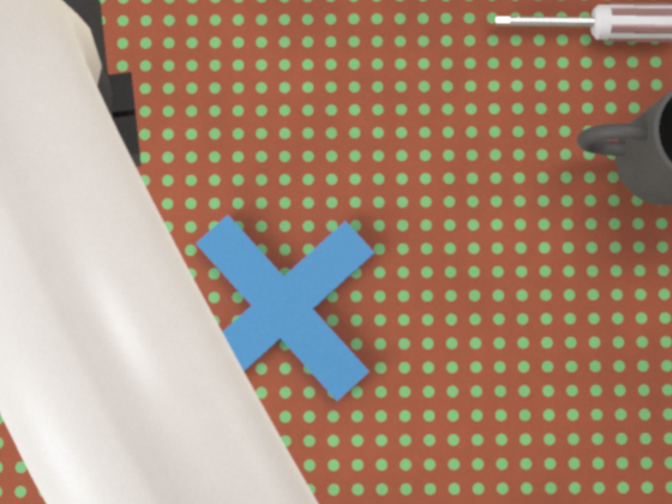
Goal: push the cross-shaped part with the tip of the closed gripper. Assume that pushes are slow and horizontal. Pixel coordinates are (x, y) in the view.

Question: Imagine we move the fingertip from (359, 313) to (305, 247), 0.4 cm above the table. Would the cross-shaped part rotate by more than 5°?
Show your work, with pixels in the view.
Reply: In the view, it goes mostly up.
The center of mass is at (282, 307).
The push's line passes right of the center of mass.
Pushing up, right of the center of mass, turns it counterclockwise.
Answer: Yes.
